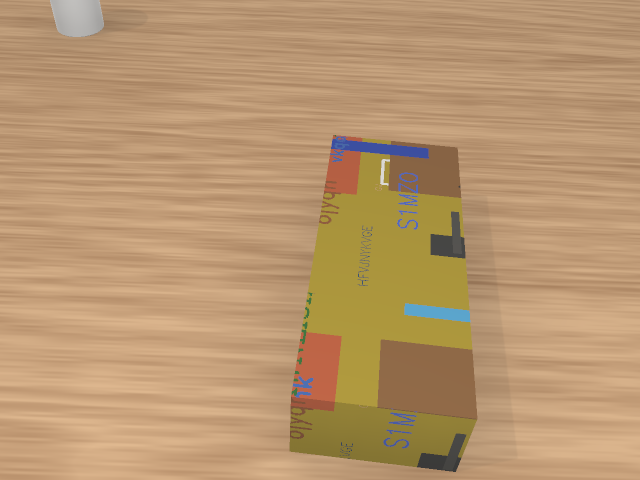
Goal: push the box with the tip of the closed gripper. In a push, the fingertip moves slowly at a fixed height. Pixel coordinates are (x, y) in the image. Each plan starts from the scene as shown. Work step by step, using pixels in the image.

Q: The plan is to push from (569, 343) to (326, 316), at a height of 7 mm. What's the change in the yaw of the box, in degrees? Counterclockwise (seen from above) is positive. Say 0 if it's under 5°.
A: Center of mass: (385, 278)
Looking along the push, its line passes 11 mm left of the center of mass.
Pushing on the left turns it clockwise.
Answer: -42

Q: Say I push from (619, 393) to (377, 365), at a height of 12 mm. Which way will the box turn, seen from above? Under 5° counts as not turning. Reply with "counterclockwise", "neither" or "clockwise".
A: Center of mass: (385, 278)
Looking along the push, its line passes 29 mm left of the center of mass.
Pushing on the left turns it clockwise.
Answer: clockwise
